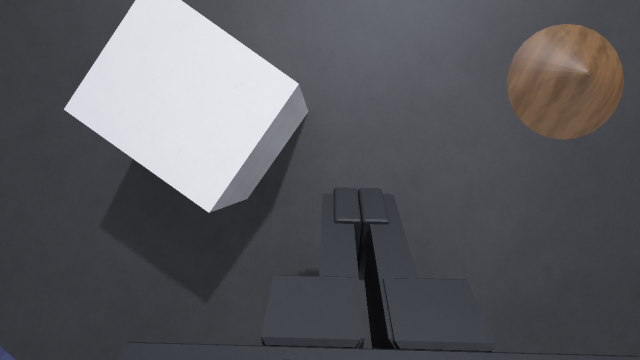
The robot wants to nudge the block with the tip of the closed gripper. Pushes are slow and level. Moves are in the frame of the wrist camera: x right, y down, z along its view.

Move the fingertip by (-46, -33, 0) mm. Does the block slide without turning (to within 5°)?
Yes
